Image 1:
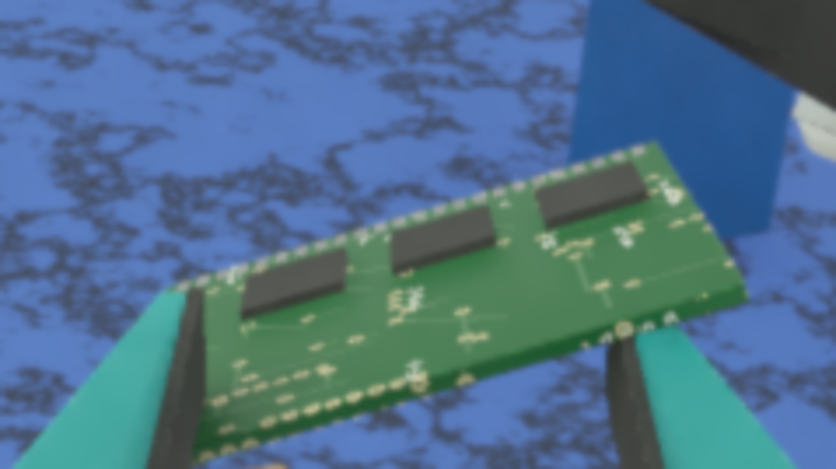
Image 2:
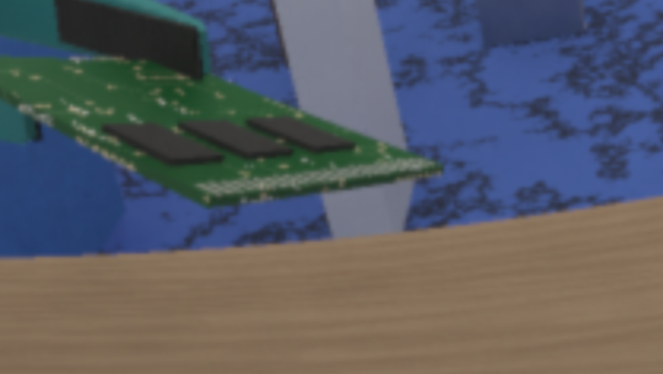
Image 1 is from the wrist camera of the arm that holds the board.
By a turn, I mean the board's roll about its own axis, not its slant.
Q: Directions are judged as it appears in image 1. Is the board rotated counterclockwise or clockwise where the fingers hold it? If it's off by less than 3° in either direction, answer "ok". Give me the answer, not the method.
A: Counterclockwise

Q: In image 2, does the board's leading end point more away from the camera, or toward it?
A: Toward

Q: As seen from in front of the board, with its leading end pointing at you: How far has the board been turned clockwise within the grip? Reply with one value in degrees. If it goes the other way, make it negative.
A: 17.0

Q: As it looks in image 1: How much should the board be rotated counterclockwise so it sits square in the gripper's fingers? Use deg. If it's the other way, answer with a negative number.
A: -17.0

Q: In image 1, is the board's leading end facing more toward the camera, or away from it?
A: Away
